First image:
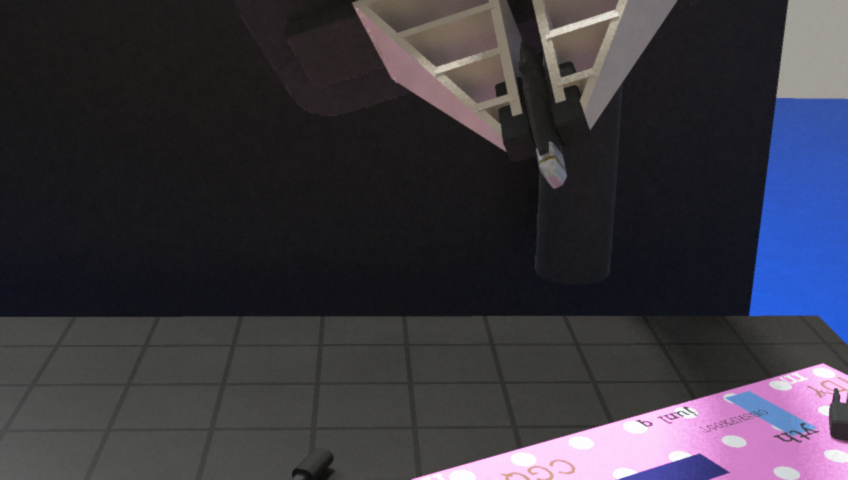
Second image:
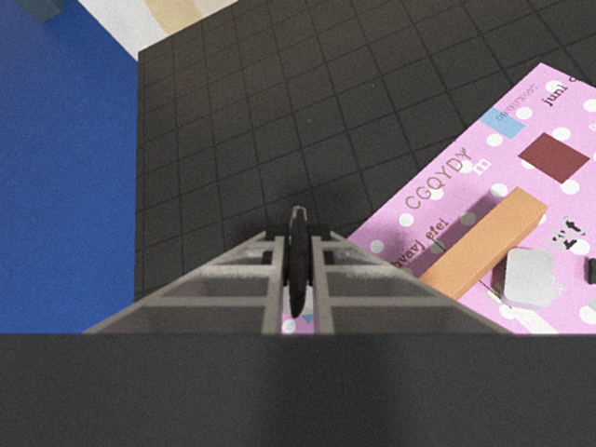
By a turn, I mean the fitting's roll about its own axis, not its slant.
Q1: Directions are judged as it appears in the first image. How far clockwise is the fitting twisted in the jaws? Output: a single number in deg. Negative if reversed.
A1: -11.6

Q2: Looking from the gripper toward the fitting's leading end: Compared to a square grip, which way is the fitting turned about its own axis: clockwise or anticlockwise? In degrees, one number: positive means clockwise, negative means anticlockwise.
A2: 11.6

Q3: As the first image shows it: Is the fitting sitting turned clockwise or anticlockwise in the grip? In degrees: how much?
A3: Anticlockwise, 11.6°

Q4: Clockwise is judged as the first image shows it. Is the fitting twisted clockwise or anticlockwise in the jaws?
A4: Anticlockwise
